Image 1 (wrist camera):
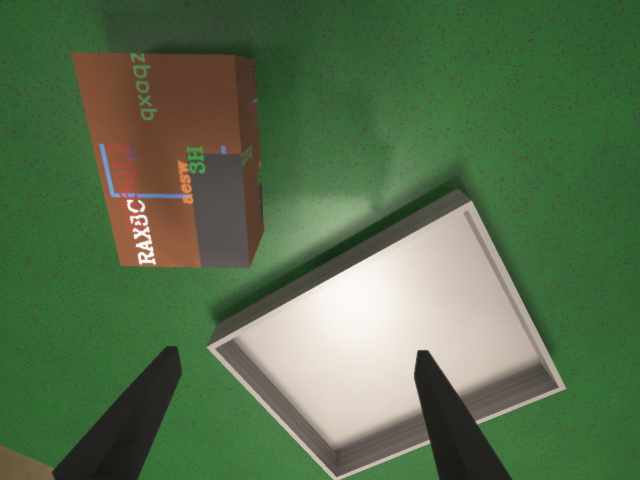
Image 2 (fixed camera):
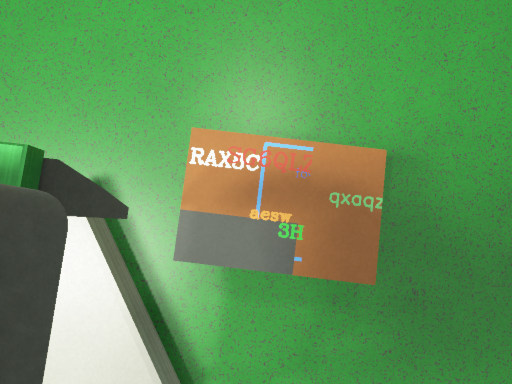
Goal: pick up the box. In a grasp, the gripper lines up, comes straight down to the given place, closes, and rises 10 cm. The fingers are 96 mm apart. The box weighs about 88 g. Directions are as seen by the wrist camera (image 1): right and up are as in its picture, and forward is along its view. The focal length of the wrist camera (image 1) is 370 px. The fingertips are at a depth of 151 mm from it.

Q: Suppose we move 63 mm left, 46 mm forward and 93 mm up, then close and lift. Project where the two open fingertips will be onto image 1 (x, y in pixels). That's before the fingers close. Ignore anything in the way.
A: [94, 156] and [274, 158]

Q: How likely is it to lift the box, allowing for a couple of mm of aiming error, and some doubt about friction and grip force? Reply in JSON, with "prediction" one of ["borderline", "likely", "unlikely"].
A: {"prediction": "likely"}
